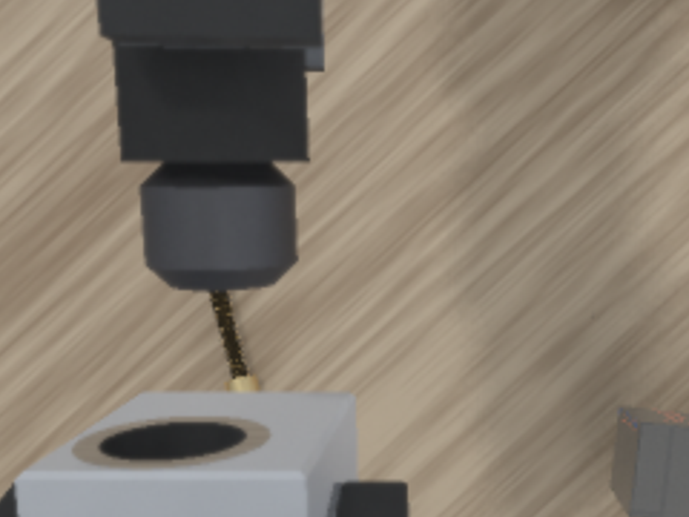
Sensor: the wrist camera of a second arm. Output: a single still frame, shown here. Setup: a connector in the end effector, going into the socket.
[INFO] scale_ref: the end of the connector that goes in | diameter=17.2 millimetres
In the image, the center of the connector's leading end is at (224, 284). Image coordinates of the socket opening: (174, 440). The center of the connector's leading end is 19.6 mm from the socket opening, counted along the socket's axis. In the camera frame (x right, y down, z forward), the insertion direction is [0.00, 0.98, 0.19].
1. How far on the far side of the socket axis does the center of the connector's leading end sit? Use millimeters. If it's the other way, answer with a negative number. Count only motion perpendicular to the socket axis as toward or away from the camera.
-5

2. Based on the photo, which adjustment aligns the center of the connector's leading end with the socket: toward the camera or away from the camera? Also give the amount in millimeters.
Away, 5 mm

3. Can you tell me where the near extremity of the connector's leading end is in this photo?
(225, 290)

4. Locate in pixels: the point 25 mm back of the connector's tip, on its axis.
(212, 62)

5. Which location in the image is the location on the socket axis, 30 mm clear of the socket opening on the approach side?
(157, 193)

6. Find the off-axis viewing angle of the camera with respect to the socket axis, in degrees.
75 deg

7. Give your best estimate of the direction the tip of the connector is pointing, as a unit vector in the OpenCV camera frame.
[0.00, 0.98, 0.19]

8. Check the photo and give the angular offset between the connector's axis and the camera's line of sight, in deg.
83 deg

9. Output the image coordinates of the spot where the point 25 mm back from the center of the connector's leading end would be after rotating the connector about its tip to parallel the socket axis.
(212, 62)

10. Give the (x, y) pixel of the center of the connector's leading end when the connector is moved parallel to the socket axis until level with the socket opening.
(232, 446)
